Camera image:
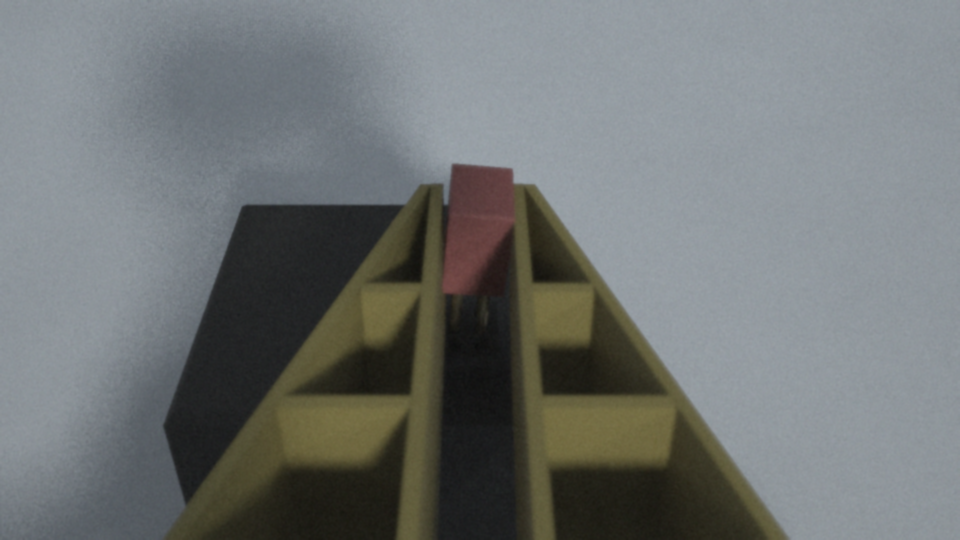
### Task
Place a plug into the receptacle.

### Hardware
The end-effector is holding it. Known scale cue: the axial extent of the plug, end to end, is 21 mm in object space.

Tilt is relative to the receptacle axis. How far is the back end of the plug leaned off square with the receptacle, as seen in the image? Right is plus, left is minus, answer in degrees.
5.6°

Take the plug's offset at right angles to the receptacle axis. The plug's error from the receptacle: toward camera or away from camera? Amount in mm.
Away from camera, 0.8 mm.

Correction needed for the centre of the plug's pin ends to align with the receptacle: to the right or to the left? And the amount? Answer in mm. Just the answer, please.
0.0 mm

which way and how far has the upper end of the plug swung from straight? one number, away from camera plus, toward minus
-2.3°

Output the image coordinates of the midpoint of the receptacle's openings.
(467, 328)

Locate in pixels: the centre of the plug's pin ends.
(467, 312)

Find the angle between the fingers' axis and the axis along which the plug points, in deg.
88.4°

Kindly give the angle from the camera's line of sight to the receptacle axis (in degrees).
49.5°

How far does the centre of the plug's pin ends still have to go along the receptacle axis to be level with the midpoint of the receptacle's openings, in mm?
2.3 mm

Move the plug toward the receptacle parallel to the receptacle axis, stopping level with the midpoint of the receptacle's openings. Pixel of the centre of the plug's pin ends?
(467, 325)

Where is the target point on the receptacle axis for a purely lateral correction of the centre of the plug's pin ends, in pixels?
(467, 316)

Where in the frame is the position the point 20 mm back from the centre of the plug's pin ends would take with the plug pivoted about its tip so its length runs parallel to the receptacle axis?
(466, 189)
